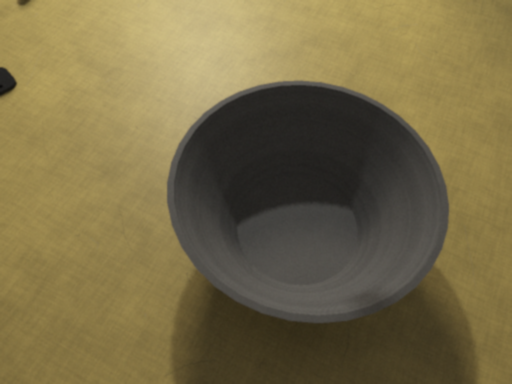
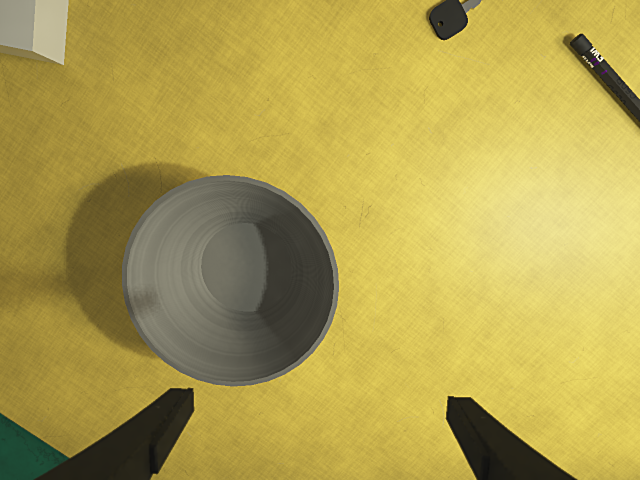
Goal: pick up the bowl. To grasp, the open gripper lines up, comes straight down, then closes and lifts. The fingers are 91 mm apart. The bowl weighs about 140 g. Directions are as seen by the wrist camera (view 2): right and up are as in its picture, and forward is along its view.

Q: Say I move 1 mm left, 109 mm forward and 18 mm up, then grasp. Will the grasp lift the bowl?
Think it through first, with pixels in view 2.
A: Open fingertips: (249, 299) and (386, 303)
Their height above the table: 58 mm
Way in: clear.
Between the pads: nothing. They close 4 mm short of it.
Answer: No.
